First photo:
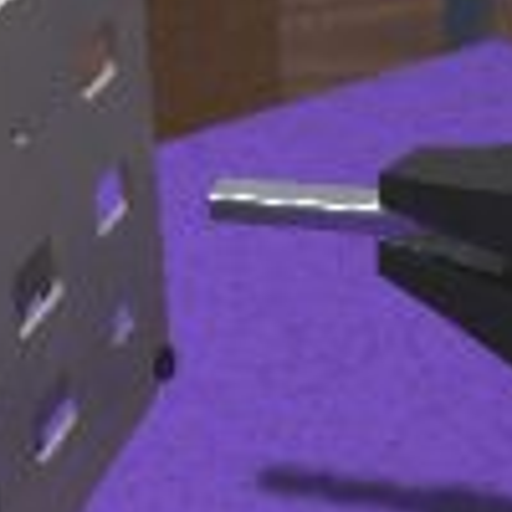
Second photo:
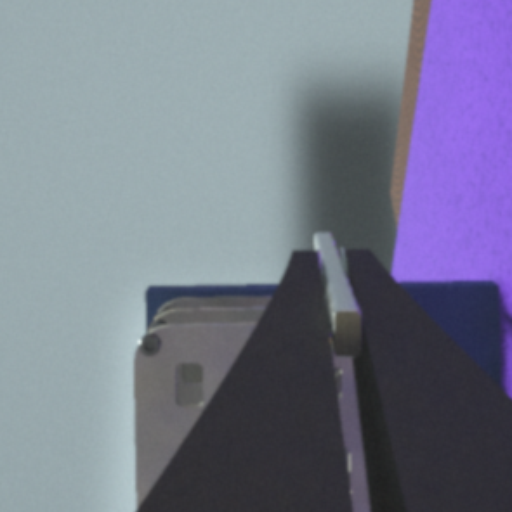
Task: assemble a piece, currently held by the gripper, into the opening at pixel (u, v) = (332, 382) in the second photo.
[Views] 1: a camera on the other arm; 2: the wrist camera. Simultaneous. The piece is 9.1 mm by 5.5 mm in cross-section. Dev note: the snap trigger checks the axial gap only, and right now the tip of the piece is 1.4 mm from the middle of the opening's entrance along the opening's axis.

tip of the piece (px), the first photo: (216, 198)
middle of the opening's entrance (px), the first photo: (126, 321)
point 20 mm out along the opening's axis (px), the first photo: (238, 334)
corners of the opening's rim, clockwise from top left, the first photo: (135, 290), (138, 322), (117, 352), (113, 319)
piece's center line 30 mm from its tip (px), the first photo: (372, 211)
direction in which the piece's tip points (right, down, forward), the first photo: [-0.92, -0.17, 0.36]
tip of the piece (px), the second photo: (323, 246)
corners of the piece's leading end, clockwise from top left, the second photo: (314, 232), (331, 232), (332, 261), (314, 261)
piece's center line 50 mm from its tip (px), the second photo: (335, 290)
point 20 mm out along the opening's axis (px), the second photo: (337, 411)
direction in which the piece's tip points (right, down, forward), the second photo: [0.00, 0.00, 1.00]
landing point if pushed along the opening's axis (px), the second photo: (323, 246)
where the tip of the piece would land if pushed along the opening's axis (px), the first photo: (209, 198)
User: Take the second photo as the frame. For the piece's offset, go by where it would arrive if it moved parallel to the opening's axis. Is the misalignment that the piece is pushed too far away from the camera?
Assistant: No
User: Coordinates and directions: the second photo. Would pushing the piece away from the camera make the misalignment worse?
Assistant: No
